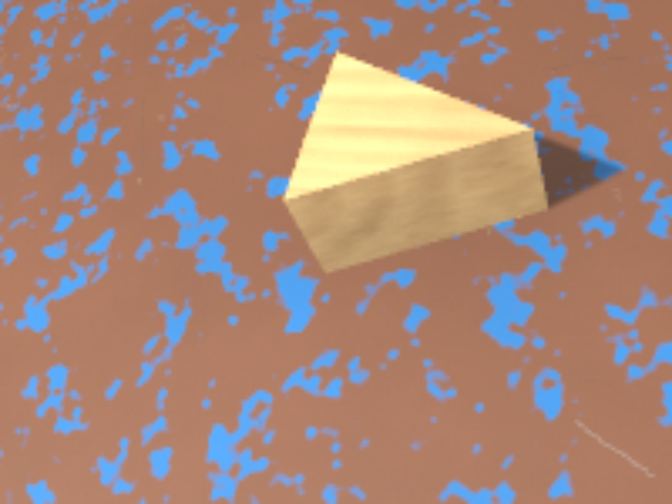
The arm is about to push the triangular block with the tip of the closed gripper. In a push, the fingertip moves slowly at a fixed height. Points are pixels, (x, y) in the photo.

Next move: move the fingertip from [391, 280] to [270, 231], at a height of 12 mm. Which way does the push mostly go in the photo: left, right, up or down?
left

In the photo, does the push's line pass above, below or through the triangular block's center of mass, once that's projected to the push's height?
Below it

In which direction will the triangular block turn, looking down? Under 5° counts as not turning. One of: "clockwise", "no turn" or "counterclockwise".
clockwise
